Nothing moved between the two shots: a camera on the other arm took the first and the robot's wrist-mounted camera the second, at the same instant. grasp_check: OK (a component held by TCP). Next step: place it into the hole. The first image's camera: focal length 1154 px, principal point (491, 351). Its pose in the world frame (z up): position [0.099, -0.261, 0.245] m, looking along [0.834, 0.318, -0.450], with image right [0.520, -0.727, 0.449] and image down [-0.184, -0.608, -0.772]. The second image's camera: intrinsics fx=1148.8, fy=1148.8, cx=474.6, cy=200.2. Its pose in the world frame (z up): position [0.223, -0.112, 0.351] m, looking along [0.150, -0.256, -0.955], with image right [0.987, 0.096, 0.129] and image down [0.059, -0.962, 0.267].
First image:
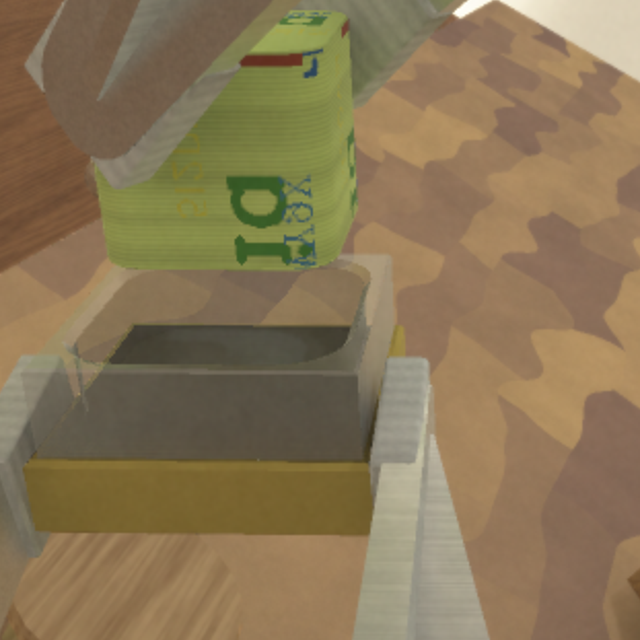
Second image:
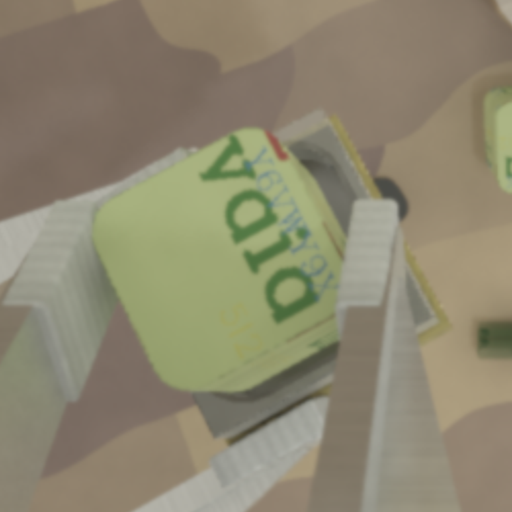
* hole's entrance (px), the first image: (226, 304)
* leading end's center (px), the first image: (240, 230)
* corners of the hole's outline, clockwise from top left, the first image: (137, 258), (370, 259), (337, 361), (52, 359)
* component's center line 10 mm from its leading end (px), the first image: (233, 160)
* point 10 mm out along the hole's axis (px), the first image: (219, 238)
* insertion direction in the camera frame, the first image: [0.00, 0.90, 0.43]
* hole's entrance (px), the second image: (268, 268)
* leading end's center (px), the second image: (262, 277)
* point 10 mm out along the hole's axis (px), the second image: (255, 261)
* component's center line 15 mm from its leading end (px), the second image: (240, 266)
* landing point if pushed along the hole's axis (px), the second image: (275, 284)
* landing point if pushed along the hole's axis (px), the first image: (248, 305)
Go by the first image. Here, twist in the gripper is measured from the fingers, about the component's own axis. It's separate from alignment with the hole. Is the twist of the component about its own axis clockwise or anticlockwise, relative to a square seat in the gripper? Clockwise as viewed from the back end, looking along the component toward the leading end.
anticlockwise
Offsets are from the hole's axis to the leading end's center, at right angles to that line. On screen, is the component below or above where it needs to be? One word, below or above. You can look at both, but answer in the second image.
below
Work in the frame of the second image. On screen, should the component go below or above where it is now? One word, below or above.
above
